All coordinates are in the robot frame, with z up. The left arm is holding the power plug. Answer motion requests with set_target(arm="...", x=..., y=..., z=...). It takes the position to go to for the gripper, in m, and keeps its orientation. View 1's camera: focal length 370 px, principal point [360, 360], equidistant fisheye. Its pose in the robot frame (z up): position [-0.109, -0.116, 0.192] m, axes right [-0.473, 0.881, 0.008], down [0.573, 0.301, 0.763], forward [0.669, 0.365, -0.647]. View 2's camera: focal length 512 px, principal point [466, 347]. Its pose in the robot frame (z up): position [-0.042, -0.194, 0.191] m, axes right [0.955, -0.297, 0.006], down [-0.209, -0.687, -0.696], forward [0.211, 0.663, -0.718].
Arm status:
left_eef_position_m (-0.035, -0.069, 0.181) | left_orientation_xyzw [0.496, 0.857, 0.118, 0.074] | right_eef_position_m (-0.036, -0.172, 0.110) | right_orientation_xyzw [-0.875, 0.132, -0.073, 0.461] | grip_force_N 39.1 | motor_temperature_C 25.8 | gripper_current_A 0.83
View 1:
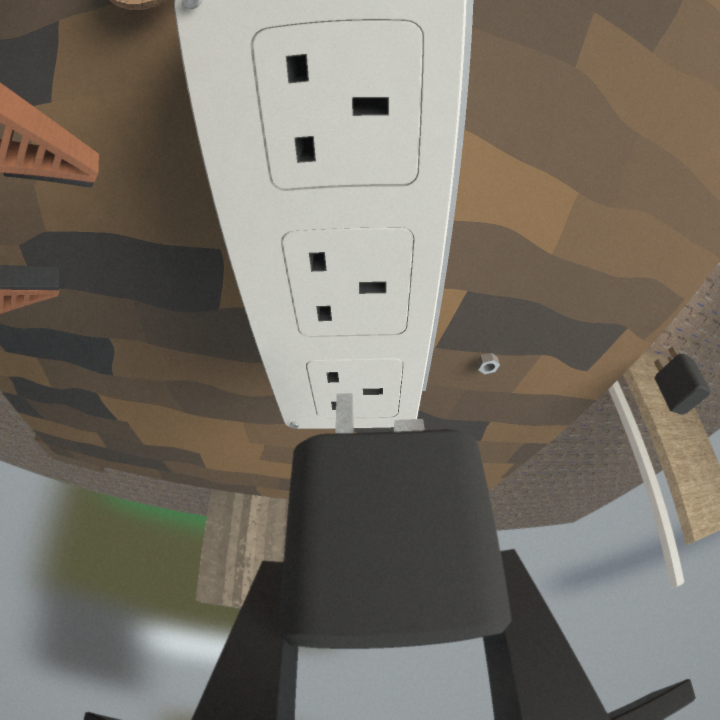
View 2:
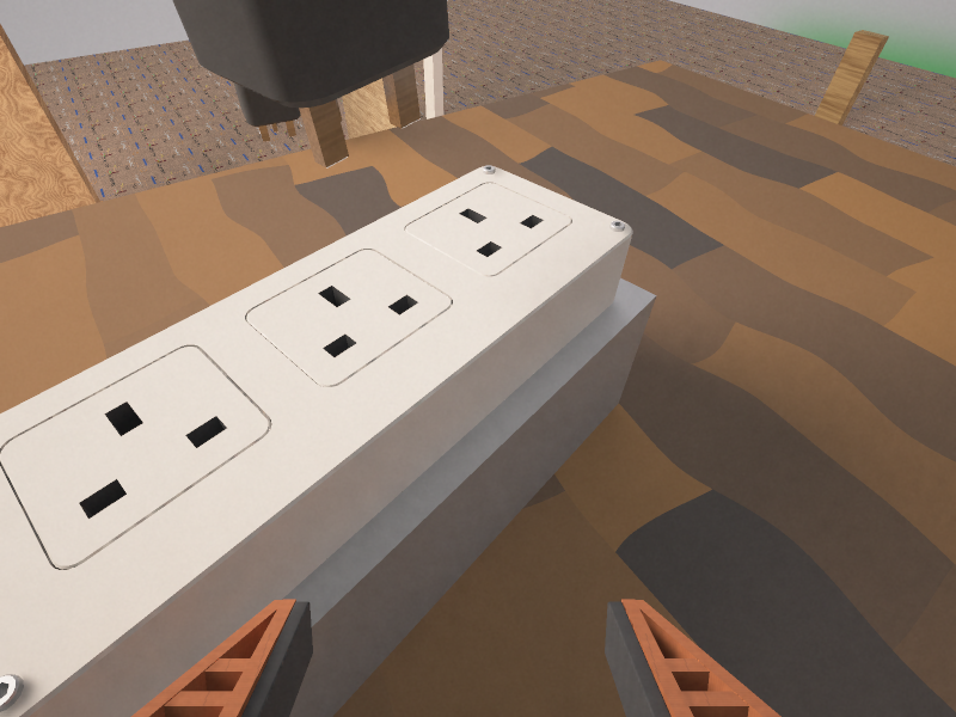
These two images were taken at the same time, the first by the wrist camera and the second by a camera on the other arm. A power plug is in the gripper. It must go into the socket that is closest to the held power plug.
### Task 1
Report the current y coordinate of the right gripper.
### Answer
-0.172 m
